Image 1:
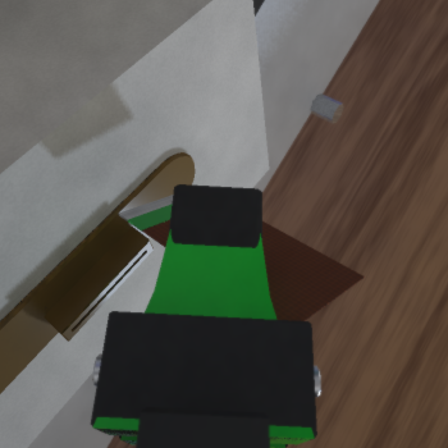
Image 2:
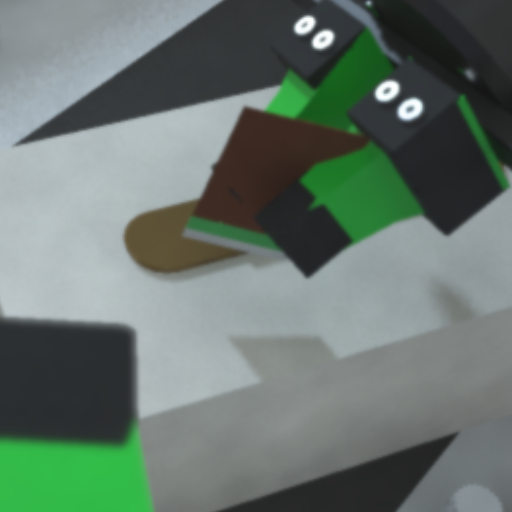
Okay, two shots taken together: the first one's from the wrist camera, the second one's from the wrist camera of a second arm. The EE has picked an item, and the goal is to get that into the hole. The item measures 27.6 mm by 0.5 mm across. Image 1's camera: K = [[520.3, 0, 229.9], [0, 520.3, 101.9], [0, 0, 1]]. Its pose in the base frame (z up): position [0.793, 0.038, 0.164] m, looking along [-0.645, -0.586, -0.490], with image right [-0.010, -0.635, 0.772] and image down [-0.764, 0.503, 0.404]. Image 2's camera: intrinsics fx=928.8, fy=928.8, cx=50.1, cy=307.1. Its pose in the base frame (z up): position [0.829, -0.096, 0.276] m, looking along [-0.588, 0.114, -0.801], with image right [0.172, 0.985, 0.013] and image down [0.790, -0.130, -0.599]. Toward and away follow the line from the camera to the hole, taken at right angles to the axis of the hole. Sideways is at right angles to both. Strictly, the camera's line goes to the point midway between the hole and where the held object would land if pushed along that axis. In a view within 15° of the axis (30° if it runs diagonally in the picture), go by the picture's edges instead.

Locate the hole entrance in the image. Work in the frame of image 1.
[111, 289]
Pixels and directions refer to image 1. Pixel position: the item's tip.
[161, 199]
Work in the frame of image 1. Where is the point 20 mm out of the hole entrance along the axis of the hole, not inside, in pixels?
[161, 333]
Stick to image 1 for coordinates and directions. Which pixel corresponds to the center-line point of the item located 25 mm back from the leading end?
[226, 239]
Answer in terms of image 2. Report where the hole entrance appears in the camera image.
[275, 185]
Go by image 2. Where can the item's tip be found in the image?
[233, 247]
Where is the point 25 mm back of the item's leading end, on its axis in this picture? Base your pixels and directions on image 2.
[263, 197]
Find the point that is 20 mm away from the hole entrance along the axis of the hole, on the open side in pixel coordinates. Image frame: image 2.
[291, 132]
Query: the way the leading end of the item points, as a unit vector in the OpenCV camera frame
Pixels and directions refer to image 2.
[-0.11, 0.42, 0.90]
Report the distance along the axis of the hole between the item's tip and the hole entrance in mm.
3.1 mm
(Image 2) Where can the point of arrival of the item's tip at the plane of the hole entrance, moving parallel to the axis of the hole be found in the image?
[231, 255]
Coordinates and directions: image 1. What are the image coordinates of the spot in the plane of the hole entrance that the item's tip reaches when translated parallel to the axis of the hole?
[153, 193]
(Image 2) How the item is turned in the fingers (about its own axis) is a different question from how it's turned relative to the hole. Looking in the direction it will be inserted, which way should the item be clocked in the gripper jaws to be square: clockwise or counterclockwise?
Counterclockwise
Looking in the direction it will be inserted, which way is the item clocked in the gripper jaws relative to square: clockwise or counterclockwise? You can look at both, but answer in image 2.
Clockwise
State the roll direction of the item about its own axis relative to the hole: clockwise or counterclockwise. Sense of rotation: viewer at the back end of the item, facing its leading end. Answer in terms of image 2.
clockwise
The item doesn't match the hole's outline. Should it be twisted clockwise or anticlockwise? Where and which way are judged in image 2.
anticlockwise
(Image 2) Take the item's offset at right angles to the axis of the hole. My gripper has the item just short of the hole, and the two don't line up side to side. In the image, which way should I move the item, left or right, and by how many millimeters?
Right, 6.4 mm
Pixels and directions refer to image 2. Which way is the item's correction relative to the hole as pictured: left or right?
Right
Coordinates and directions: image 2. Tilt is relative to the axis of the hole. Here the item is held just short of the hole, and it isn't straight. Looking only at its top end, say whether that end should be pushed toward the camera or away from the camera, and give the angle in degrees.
Away from the camera, 9°
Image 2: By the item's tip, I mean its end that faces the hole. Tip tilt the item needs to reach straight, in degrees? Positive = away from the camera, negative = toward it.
-9°
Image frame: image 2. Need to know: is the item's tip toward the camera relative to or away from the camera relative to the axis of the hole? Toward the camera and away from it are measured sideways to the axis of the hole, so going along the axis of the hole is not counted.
toward
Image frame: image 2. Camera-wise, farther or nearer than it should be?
Nearer
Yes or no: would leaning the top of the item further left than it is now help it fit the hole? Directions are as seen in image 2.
yes
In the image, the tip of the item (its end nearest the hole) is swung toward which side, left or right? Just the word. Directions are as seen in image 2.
left
